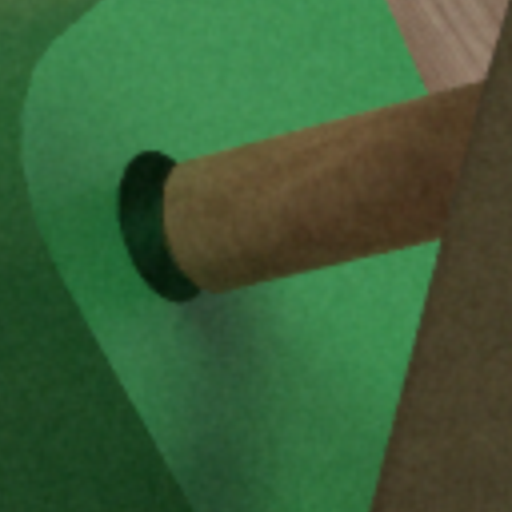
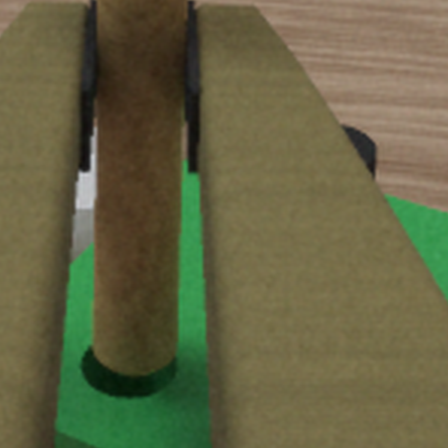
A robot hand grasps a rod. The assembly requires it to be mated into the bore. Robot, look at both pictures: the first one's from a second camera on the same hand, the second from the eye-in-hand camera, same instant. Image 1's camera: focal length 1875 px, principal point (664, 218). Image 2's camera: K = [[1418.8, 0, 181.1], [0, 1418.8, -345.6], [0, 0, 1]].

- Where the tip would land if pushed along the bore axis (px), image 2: (134, 366)
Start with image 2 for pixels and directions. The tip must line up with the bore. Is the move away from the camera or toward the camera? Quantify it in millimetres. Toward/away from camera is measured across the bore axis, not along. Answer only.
Away, 0.4 mm
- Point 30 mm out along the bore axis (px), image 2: (134, 124)
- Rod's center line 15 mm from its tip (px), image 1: (375, 182)
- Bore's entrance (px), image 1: (167, 226)
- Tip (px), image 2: (134, 354)
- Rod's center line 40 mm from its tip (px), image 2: (141, 29)
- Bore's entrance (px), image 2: (129, 364)
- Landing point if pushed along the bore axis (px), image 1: (171, 235)
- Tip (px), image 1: (189, 230)
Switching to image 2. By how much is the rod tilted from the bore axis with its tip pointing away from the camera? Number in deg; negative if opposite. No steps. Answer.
0
